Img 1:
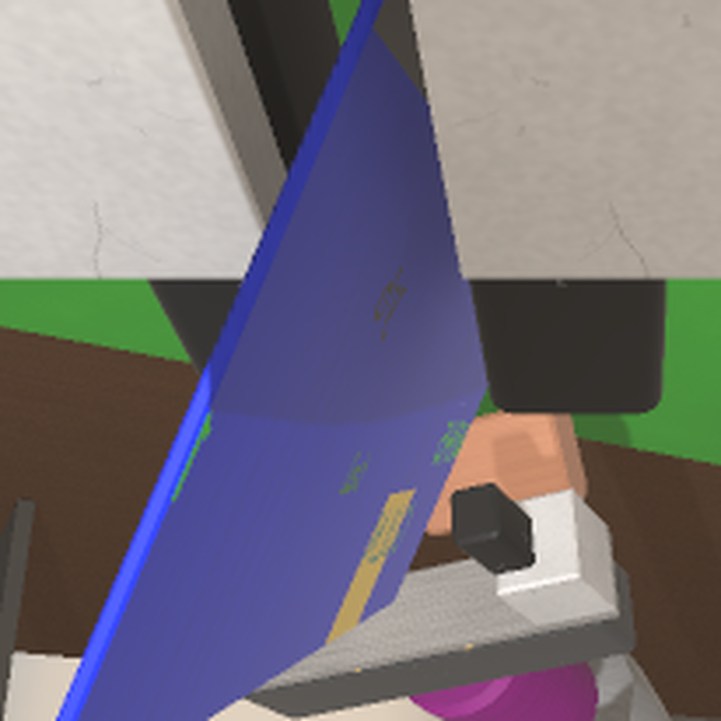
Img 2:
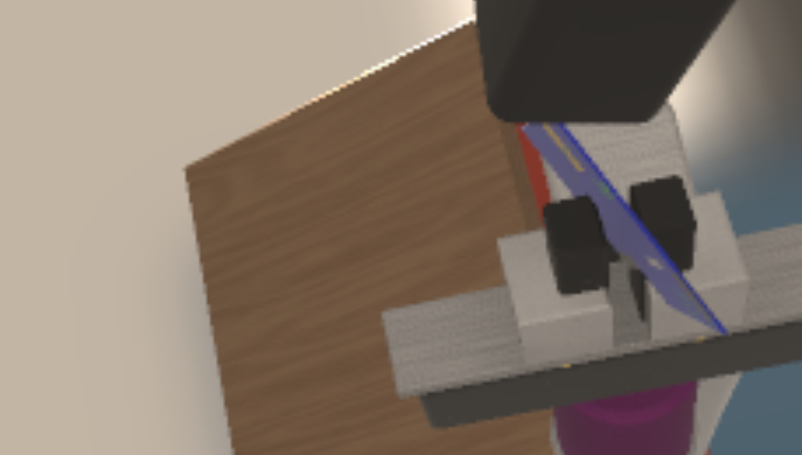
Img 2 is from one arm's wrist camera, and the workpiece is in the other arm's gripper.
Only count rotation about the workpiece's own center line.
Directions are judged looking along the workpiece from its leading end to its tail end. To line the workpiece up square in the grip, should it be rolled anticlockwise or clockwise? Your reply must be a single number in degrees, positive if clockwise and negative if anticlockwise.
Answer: 24
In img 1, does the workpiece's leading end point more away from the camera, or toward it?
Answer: away
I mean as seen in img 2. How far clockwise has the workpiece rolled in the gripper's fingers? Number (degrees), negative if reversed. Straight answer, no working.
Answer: -24
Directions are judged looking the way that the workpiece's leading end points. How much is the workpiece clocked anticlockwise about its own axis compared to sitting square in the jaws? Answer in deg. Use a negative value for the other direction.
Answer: -24
